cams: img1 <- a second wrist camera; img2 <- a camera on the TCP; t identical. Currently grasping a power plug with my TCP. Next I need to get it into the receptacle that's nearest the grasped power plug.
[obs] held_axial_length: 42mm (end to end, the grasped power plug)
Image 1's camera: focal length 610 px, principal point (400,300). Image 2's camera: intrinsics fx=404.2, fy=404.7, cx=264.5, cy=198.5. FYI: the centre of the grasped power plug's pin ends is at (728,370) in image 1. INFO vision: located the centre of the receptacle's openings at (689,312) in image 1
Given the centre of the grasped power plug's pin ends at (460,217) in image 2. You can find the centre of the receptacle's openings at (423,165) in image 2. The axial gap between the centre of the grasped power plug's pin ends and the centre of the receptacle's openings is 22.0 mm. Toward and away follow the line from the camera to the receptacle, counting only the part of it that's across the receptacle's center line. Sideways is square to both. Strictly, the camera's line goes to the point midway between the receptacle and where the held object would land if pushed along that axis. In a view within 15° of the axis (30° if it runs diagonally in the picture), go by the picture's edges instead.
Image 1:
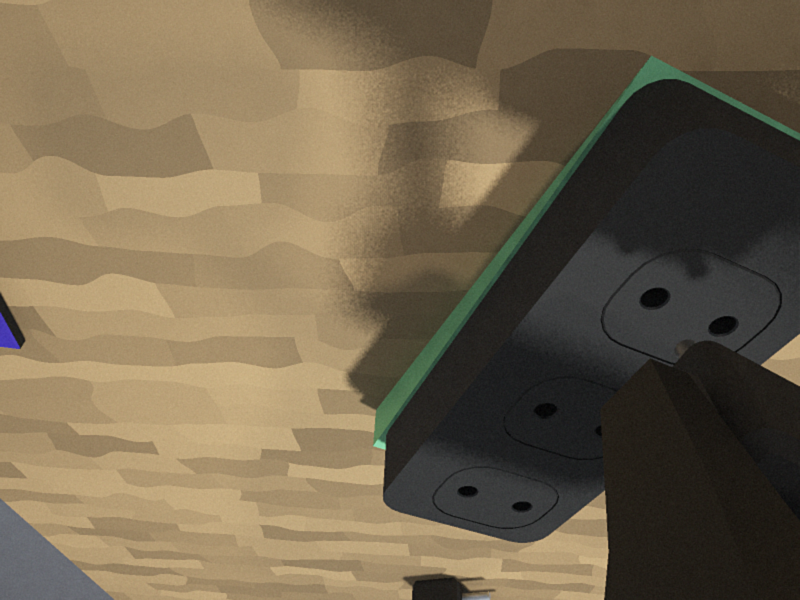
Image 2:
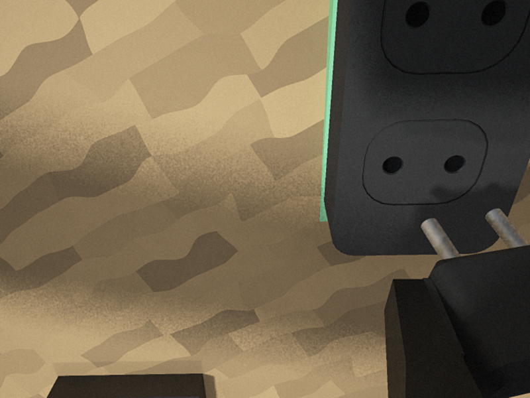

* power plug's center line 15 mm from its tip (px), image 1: (761,417)
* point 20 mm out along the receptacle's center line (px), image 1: (723,381)
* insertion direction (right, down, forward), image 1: [0.03, -0.66, 0.75]
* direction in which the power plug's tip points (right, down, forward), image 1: [0.12, -0.42, 0.90]
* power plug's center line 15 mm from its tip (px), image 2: (493,262)
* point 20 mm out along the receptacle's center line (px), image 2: (448,201)
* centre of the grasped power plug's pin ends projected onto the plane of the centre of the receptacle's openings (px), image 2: (432,176)
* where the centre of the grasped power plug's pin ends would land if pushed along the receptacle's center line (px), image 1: (690,295)

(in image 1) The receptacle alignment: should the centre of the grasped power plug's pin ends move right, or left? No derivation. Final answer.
left

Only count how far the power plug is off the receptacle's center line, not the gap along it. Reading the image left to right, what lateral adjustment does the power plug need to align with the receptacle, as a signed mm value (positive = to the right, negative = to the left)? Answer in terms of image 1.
-1.7 mm

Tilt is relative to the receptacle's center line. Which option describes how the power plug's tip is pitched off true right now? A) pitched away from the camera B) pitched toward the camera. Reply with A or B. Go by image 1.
A

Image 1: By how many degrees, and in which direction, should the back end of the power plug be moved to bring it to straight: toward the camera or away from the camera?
16.4°, away from the camera

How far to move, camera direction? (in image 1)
5.1 mm away from the camera.

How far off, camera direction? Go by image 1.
5.1 mm too close to the camera.

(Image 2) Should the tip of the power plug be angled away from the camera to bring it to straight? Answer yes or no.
yes

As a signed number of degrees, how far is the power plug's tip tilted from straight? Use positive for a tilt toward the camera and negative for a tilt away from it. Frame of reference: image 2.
+17.0°

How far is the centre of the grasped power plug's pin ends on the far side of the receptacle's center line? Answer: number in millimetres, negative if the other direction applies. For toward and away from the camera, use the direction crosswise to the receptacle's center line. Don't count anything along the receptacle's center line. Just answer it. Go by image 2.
5.3

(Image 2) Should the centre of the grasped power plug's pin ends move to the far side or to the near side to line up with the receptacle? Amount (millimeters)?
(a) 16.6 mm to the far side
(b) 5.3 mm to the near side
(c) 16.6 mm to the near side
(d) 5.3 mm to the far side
b
